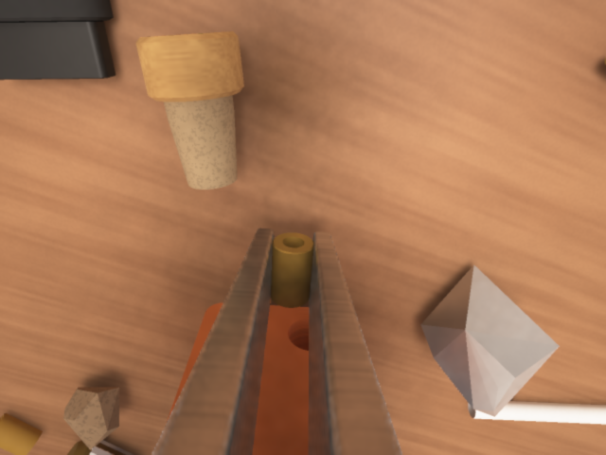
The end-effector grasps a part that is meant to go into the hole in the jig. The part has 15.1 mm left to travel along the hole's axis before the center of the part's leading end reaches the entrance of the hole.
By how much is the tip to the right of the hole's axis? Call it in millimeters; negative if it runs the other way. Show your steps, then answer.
Tip at [290, 295], hole at [310, 333]
Gap along the axis ≈ 15.1 mm
Pushed straight in, it lands at [287, 337]
Its miss has a component of 22.8 px left
Scale that way ≈ 3.46 px/mm
Offset = 22.8 / 3.46 = 6.6 mm
Final answer: -6.6

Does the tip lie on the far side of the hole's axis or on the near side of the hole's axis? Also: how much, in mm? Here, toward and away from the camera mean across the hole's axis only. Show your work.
Tip at [290, 295], hole at [310, 333]
Gap along the axis ≈ 15.1 mm
Pushed straight in, it lands at [287, 337]
Its miss has a component of 5.3 px to the near side
Scale that way ≈ 2.47 px/mm
Offset = 5.3 / 2.47 = 2.1 mm
Final answer: 2.1 mm to the near side
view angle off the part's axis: 52°
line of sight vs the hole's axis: 47°
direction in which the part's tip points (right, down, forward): [-0.07, 0.88, 0.46]
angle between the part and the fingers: 90°
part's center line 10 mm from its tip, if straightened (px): [292, 263]
